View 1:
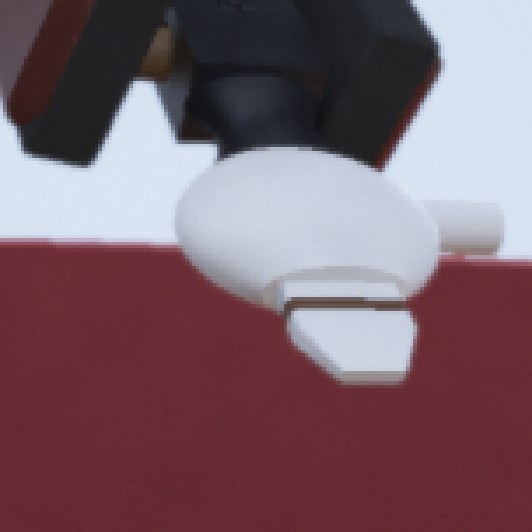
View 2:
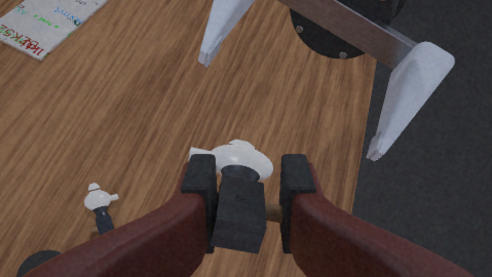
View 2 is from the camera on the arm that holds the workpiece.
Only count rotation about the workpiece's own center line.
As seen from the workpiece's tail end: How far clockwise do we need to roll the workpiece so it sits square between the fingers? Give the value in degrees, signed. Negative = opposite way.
-13
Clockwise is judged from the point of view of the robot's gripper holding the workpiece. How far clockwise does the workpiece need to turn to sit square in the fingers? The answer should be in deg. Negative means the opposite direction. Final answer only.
-13
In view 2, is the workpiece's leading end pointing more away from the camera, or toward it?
Away
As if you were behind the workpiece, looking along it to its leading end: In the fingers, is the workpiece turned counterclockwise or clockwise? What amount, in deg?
Clockwise, 13°
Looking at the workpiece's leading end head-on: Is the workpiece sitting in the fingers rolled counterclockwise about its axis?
Yes
